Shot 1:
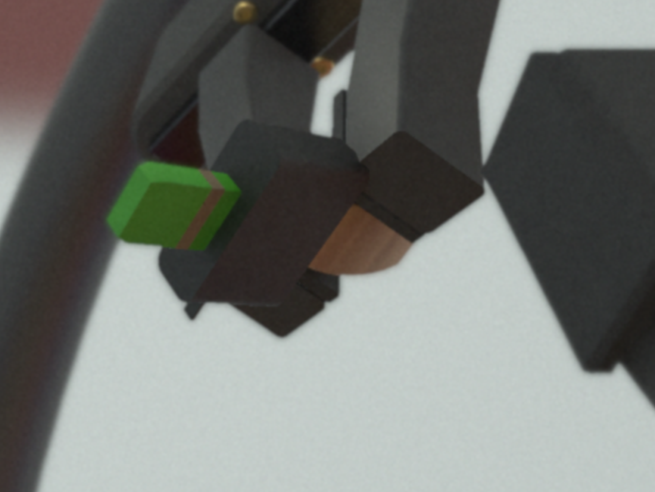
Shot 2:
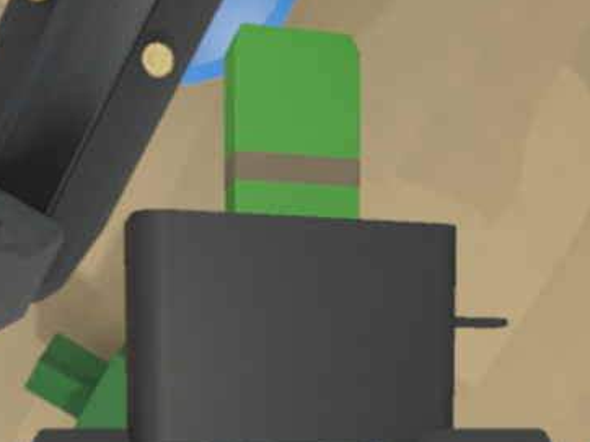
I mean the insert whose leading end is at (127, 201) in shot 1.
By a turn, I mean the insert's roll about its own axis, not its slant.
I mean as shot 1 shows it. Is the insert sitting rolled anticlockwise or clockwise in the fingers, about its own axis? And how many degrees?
Anticlockwise, 16°
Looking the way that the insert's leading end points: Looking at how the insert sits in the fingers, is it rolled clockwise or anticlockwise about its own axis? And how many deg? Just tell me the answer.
Clockwise, 16°
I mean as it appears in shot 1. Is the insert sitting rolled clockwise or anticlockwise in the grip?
Anticlockwise
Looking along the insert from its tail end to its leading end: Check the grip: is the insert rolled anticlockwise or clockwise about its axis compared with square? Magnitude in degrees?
Clockwise, 16°
